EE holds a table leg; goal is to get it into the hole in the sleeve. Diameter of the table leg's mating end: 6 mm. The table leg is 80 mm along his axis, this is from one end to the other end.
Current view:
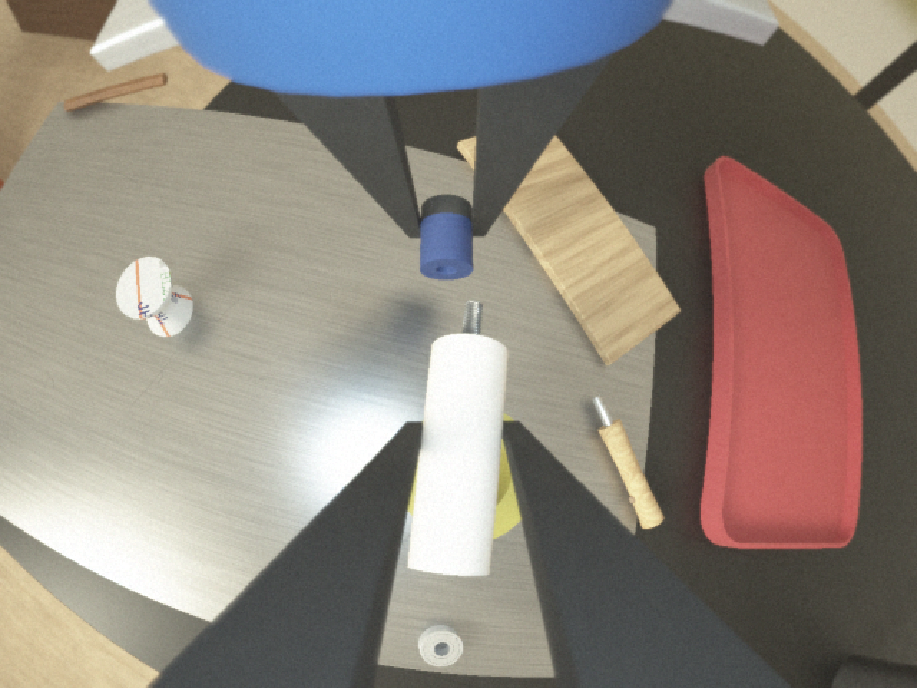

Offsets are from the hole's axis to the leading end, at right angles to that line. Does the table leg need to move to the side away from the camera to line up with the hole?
Yes
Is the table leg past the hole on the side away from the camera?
No
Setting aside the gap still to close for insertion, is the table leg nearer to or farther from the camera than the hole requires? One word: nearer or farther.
nearer
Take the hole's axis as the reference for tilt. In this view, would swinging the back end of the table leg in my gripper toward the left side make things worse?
Yes
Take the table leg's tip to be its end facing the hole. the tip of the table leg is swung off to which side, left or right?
right
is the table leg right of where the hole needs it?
yes
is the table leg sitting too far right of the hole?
yes
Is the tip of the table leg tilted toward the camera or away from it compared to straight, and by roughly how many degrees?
Away from the camera, 11°
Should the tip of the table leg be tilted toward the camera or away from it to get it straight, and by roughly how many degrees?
Toward the camera, 11°
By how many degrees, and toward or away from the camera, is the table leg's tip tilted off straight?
11 degrees, away from the camera.
